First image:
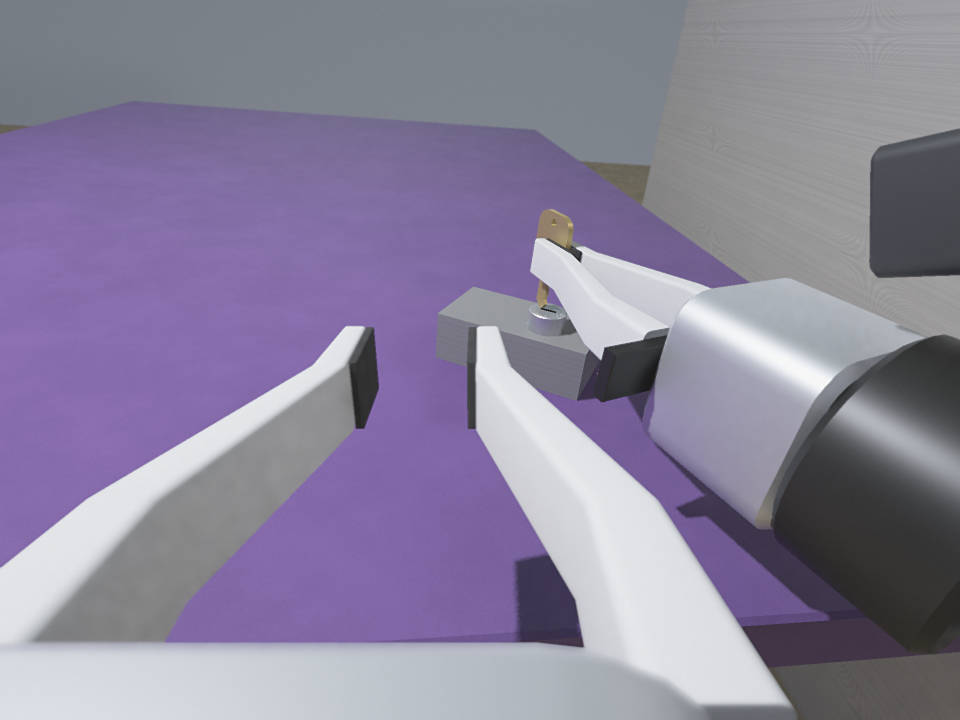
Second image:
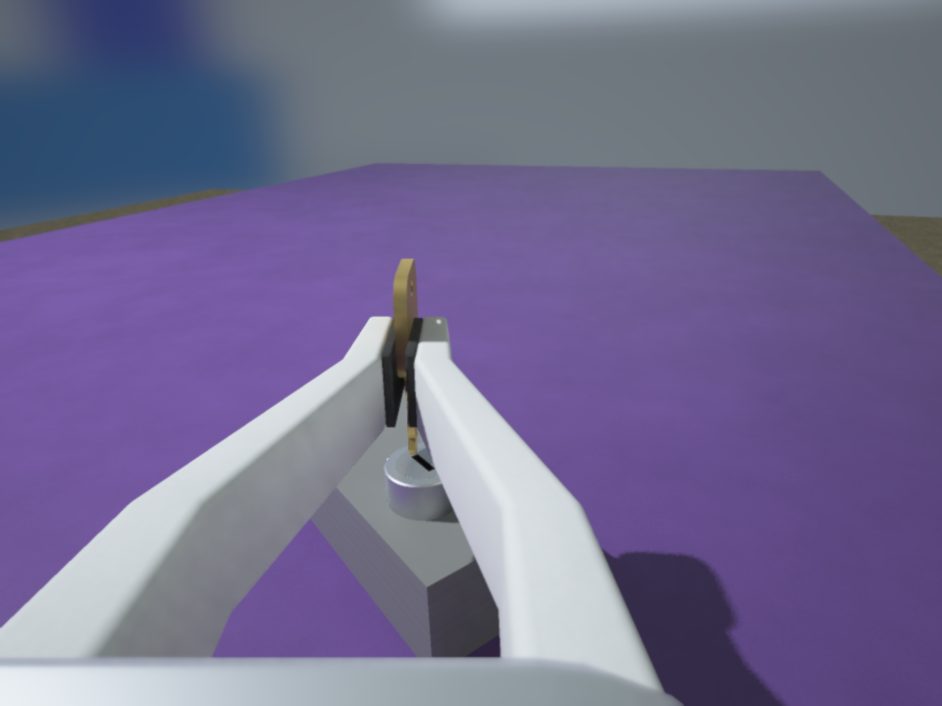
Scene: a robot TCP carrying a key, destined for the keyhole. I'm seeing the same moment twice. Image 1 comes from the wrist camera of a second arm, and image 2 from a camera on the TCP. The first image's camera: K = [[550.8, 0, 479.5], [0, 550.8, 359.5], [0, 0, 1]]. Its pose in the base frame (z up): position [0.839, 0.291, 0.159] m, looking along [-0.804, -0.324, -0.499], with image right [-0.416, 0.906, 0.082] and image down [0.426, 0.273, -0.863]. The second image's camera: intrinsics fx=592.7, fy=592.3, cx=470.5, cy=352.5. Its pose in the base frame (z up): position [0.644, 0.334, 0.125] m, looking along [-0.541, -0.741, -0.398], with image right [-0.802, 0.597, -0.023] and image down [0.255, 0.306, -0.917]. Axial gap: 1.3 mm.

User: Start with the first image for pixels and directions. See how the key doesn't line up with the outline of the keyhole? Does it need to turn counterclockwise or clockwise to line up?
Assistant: counterclockwise
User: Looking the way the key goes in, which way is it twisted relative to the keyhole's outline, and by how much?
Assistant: Clockwise, 37°
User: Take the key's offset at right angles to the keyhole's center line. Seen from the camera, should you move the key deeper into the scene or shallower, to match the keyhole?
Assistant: Shallower
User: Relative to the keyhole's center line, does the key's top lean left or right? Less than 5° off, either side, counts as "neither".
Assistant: neither
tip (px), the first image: (541, 306)
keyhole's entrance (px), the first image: (548, 310)
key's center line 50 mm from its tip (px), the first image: (558, 213)
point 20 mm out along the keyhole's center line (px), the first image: (554, 275)
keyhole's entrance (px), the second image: (423, 462)
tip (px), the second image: (413, 452)
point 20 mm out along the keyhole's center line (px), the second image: (418, 393)
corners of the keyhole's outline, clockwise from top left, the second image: (410, 456), (417, 454), (435, 468), (428, 471)
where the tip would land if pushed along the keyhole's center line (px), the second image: (413, 456)
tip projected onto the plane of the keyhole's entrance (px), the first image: (540, 308)
